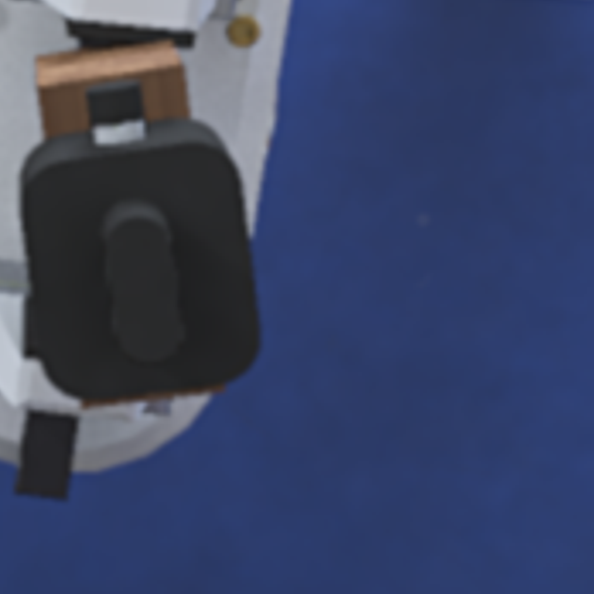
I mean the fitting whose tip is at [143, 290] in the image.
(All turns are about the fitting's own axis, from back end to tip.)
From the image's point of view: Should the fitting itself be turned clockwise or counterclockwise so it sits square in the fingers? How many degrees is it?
15° clockwise
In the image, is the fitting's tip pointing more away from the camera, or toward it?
toward
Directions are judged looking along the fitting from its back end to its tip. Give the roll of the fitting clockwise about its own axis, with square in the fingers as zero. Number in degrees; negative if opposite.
15
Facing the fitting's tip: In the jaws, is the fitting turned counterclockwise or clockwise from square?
counterclockwise
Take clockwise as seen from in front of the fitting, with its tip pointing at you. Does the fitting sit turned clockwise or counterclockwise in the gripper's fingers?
counterclockwise
